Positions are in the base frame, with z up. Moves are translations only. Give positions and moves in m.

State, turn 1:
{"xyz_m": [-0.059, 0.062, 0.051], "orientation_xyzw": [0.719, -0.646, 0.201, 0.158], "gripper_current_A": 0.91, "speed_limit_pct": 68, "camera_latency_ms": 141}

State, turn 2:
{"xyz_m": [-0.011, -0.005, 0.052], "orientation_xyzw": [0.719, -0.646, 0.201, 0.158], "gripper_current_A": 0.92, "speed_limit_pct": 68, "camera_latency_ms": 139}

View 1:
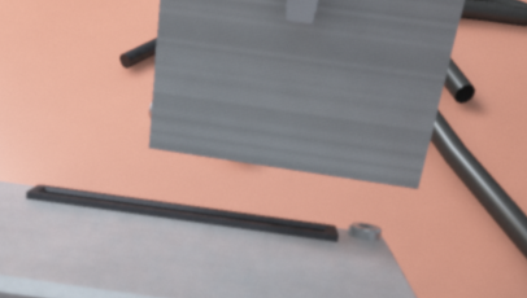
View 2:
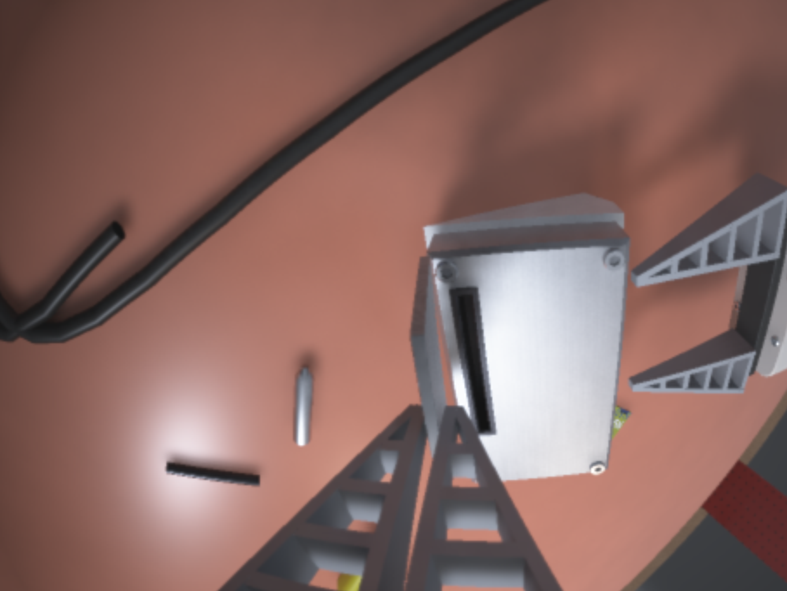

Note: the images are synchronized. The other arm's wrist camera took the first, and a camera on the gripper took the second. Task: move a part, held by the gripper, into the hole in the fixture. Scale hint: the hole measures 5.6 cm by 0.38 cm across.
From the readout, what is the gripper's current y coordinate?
-0.005 m
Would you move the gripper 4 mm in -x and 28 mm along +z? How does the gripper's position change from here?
[-0.004, 0.000, 0.028]
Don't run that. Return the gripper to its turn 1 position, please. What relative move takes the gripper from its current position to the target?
[-0.048, 0.067, -0.001]
